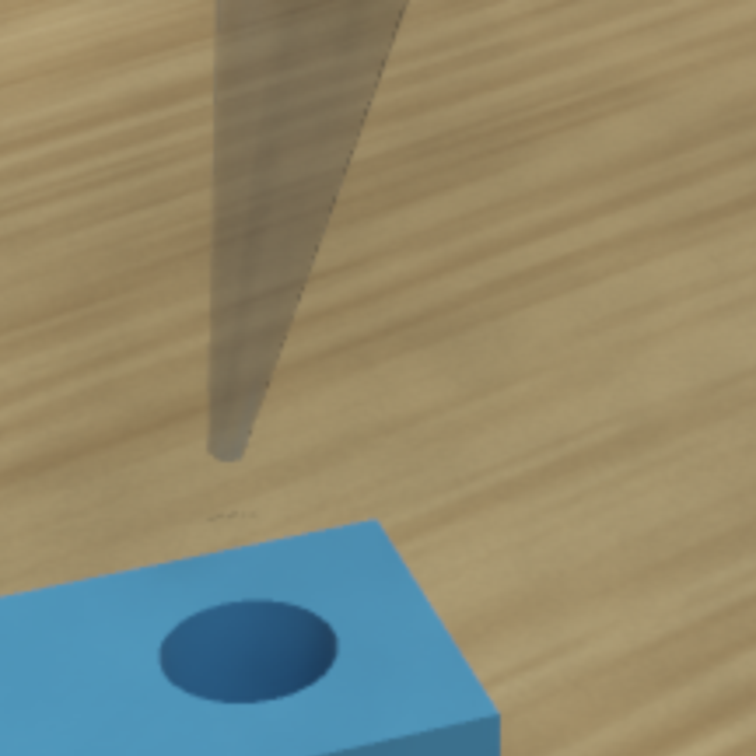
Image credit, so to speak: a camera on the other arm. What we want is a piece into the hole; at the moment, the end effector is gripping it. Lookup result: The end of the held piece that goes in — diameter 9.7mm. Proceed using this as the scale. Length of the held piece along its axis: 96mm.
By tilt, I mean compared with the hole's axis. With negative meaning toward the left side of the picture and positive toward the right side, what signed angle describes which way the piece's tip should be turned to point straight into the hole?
+13.8°

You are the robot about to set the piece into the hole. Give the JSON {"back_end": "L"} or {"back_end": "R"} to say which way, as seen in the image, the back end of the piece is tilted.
{"back_end": "R"}

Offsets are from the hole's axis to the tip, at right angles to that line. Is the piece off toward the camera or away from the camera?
away from the camera
